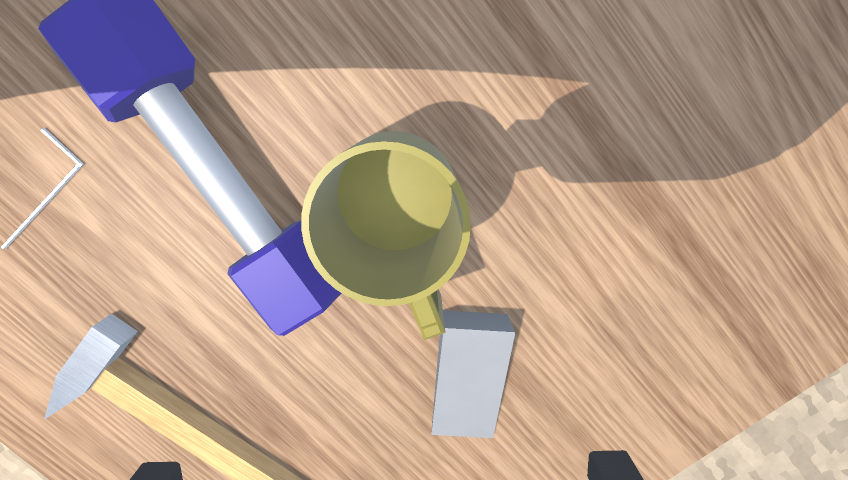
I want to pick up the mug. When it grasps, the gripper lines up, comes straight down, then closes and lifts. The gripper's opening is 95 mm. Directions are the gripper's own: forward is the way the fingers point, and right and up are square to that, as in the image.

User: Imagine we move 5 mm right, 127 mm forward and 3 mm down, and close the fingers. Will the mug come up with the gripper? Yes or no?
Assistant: No

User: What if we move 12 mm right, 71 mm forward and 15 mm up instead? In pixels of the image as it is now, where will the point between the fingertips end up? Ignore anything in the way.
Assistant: [428, 295]
